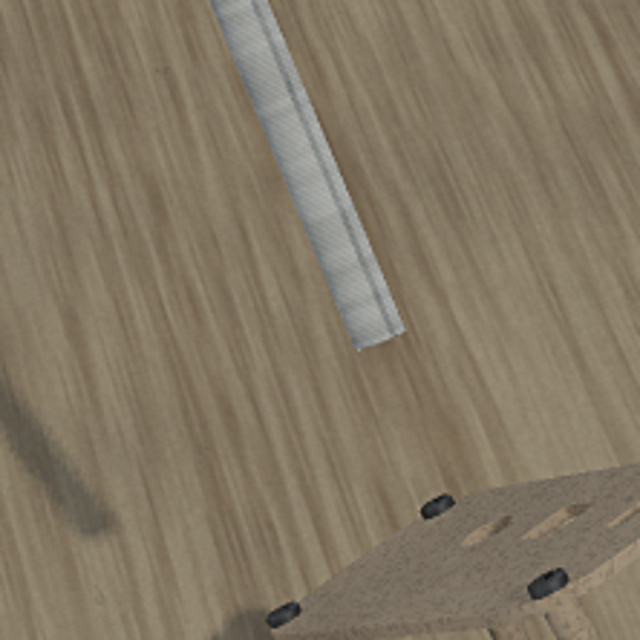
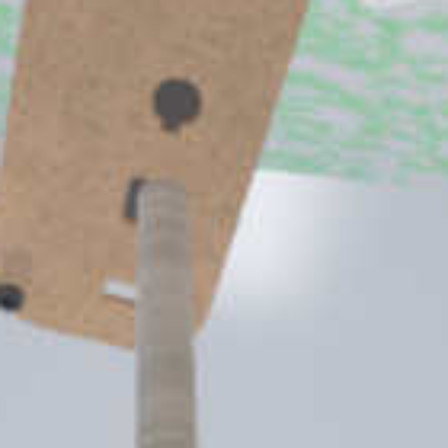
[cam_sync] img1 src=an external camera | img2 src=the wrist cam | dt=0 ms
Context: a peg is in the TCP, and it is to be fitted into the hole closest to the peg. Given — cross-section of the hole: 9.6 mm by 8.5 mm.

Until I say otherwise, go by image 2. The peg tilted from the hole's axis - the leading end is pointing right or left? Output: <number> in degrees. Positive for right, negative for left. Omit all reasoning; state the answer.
-6

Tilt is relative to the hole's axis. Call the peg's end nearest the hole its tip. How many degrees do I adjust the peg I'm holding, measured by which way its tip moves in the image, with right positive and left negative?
6°

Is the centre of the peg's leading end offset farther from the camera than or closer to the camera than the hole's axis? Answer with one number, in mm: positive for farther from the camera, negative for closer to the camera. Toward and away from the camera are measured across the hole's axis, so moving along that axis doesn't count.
-0.6

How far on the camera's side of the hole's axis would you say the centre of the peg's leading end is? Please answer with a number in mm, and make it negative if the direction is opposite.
0.6

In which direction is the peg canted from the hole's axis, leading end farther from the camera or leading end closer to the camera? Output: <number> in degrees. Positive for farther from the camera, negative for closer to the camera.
-3

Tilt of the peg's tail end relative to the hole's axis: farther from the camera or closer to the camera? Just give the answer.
farther

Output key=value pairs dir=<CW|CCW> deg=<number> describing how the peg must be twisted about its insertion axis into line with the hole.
dir=CW deg=13

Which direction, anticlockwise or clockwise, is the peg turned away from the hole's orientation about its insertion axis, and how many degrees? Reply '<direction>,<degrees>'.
anticlockwise,13
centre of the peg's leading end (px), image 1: (379, 340)
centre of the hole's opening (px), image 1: (486, 531)
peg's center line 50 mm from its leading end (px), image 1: (246, 22)
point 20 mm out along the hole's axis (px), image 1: (419, 411)
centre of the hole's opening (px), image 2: (176, 102)
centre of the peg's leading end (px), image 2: (163, 198)
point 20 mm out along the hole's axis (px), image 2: (166, 162)
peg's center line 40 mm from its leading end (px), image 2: (165, 383)
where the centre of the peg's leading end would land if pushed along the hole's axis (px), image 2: (179, 99)
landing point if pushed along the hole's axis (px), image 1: (485, 530)
